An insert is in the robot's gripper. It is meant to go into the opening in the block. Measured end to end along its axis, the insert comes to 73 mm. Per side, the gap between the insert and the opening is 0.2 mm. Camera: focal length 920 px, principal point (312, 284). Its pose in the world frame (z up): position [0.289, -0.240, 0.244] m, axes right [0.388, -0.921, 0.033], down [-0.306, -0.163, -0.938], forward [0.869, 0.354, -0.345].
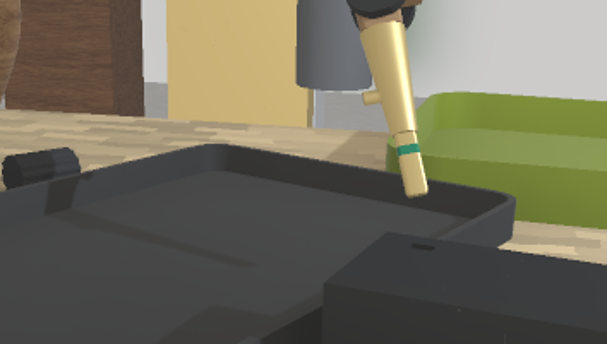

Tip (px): (417, 195)
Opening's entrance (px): (420, 246)
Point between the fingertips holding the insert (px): (385, 24)
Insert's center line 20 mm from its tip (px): (402, 123)
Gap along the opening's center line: 1 mm
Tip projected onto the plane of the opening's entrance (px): (417, 199)
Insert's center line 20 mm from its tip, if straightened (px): (423, 118)
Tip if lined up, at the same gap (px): (421, 241)
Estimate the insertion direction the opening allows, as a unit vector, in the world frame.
[0.00, 0.00, -1.00]
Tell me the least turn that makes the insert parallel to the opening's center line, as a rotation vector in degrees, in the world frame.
[24, -23, 0]
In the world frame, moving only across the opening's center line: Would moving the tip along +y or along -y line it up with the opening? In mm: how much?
12 mm -y
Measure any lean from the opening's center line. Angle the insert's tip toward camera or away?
away
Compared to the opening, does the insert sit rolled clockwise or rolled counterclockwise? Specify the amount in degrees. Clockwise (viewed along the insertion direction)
Unclear from this view: probably between 9° counterclockwise and 45° counterclockwise. I'd look again from closer, or from another side.
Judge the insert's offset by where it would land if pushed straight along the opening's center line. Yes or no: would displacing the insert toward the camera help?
Yes
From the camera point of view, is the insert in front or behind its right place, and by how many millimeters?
Behind, 41 mm
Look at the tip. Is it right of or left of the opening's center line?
Left
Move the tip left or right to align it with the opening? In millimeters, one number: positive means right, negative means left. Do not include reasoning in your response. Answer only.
2
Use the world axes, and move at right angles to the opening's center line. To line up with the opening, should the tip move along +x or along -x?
-x
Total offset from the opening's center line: 41 mm
